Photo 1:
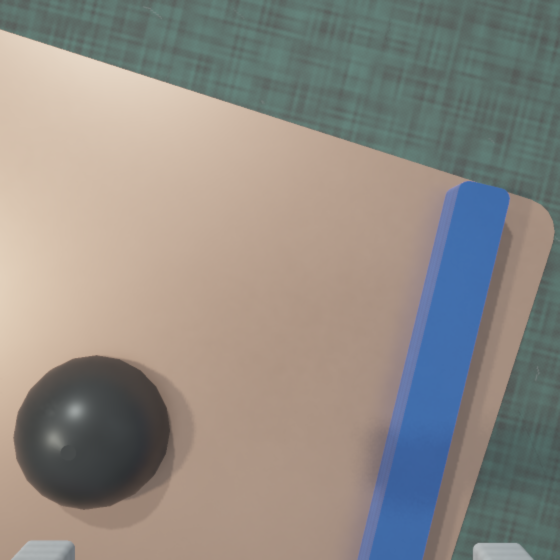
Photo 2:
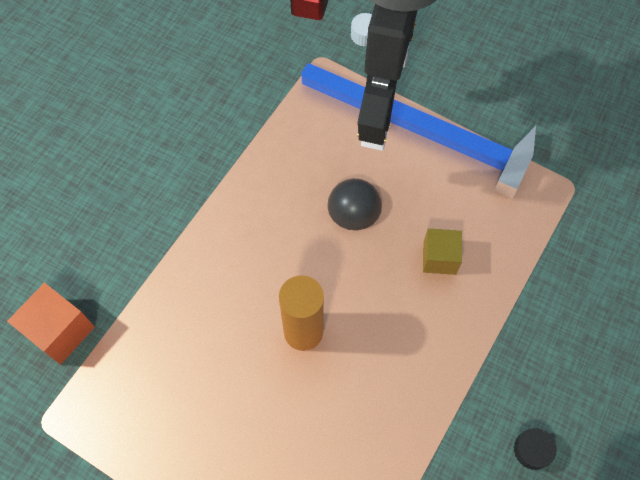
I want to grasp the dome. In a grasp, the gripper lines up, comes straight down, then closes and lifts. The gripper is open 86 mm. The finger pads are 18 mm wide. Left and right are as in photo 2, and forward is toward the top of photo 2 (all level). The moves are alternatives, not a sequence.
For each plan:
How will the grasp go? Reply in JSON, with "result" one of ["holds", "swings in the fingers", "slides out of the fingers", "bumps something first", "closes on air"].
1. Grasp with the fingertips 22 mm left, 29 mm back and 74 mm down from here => {"result": "bumps something first"}
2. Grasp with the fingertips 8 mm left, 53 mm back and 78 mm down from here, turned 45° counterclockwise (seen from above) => {"result": "slides out of the fingers"}
